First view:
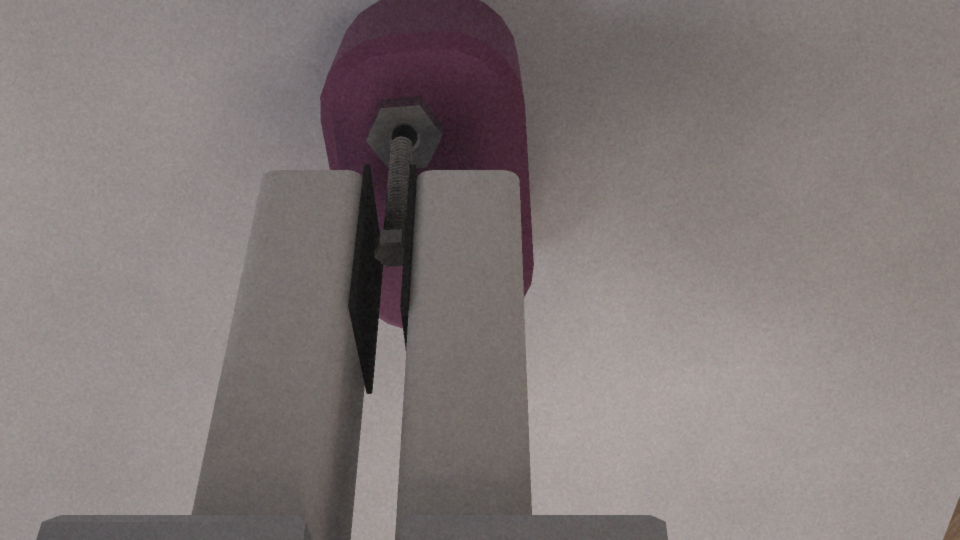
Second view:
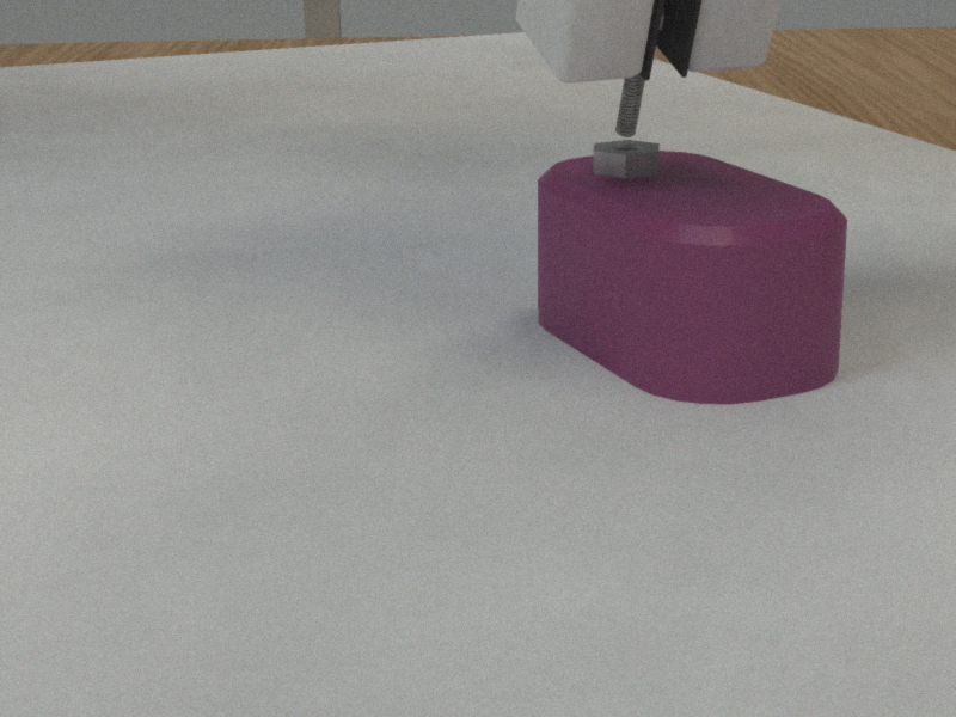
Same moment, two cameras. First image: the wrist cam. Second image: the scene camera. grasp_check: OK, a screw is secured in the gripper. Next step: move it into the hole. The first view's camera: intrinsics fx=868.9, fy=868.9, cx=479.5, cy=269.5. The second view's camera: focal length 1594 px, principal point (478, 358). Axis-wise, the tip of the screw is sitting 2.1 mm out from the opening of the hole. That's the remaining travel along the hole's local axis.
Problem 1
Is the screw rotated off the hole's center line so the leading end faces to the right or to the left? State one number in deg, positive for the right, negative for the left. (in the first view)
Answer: -4

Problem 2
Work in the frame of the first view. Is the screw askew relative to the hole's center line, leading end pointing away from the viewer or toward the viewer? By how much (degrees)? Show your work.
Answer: If it were straight, the screw would be seen about 24° from end-on
It's seen about 45° from end-on
Its tail end leans 45 - 24 = 21° away from the viewer, so its leading end points toward the viewer
=> toward, 21°
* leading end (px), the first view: (401, 143)
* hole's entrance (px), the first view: (404, 138)
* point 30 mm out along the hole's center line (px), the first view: (386, 246)
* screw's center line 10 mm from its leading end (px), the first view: (397, 198)
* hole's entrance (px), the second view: (626, 147)
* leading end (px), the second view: (625, 132)
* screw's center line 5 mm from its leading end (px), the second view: (630, 101)
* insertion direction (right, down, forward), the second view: [0.02, 0.94, 0.33]
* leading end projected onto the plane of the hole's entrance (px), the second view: (625, 147)
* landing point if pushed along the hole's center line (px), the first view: (402, 137)
